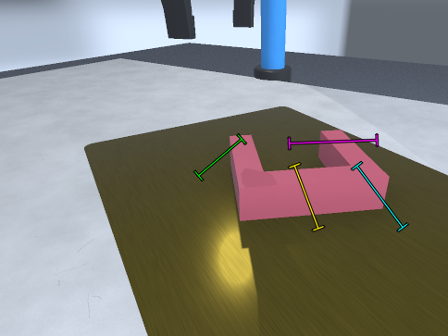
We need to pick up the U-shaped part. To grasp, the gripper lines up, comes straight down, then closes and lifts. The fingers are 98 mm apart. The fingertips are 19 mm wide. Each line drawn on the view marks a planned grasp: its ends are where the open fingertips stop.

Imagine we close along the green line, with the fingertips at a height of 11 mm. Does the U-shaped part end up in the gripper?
No.
